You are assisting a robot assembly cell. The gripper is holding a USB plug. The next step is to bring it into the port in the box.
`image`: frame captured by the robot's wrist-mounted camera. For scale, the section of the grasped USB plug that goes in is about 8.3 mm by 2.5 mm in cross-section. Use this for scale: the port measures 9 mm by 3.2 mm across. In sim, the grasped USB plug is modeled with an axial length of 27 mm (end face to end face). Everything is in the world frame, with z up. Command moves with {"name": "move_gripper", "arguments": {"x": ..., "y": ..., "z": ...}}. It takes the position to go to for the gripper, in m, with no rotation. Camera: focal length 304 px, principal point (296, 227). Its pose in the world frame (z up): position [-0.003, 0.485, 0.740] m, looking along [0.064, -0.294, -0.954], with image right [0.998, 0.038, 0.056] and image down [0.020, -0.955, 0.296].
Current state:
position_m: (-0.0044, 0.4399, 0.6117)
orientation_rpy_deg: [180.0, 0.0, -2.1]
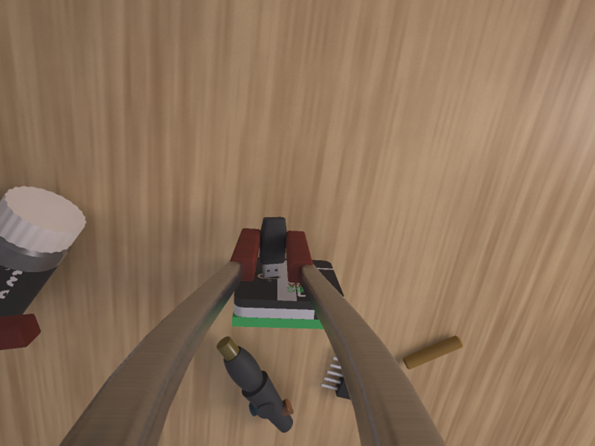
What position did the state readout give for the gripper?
(-0.0044, 0.4399, 0.6117)
